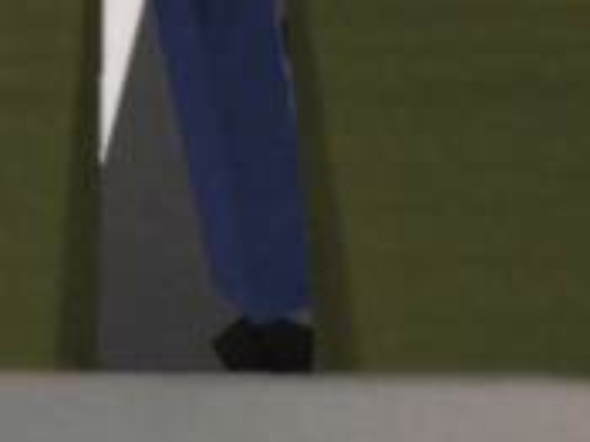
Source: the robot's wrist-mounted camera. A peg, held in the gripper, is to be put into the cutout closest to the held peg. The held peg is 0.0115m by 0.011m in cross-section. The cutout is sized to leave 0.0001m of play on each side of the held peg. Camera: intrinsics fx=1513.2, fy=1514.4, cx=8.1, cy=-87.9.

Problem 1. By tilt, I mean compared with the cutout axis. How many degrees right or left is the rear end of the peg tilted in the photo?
7° left.
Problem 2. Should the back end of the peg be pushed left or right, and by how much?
Right, 7°
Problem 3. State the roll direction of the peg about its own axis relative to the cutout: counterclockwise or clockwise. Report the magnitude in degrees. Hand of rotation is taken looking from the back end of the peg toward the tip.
9° counterclockwise
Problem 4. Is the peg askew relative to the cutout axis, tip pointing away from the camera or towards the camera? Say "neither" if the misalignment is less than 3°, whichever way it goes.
neither
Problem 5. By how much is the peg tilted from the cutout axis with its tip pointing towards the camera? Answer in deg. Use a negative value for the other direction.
-1
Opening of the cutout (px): (266, 350)
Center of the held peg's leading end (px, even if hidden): (270, 283)
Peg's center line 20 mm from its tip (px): (246, 149)
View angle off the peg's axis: 40°
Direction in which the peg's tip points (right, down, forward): [0.22, 0.79, 0.57]
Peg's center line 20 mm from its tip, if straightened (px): (271, 146)
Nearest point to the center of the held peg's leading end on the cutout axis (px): (266, 289)
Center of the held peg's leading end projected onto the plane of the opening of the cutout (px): (270, 345)
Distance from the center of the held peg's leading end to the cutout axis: 0.9 mm
